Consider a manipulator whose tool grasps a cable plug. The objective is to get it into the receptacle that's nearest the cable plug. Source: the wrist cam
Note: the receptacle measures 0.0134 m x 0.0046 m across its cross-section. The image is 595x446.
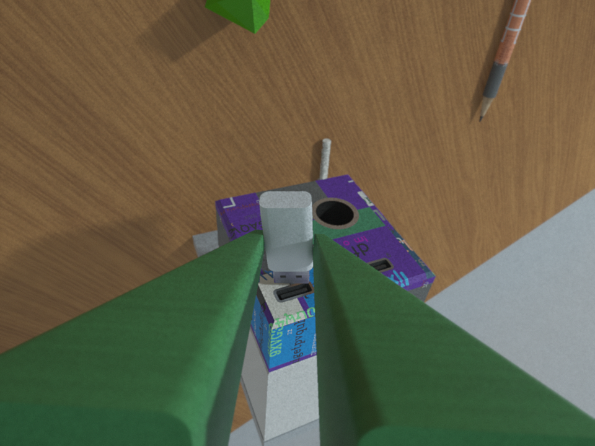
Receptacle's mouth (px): (294, 291)
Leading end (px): (291, 278)
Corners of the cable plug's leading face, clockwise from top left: (274, 274), (309, 274), (309, 283), (273, 283)
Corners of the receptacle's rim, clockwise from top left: (275, 291), (307, 282), (312, 290), (279, 300)
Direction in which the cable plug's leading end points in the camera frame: [0.03, 0.71, 0.70]
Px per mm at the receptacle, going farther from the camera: 2.1
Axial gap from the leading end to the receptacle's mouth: 3.2 mm
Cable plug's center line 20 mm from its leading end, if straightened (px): (295, 240)
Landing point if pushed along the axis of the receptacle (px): (291, 284)
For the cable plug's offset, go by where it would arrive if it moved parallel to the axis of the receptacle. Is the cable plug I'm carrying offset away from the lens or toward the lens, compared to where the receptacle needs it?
It's offset away from the lens.
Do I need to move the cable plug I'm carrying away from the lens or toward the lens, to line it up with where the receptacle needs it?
I need to move it toward the lens.
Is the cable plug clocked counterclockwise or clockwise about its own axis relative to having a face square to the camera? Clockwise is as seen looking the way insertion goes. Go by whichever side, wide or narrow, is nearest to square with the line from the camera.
Clockwise
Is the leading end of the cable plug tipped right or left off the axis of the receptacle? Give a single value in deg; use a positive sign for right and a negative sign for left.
6.2
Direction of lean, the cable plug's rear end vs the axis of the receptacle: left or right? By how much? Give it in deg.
6.2 degrees left
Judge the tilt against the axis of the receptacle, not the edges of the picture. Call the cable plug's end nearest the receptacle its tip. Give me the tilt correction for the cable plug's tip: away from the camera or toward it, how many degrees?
Toward the camera, 4.2°
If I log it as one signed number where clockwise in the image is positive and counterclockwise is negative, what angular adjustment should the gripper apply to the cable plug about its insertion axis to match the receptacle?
-25.4°
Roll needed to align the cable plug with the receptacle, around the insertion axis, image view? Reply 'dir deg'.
ccw 25.4
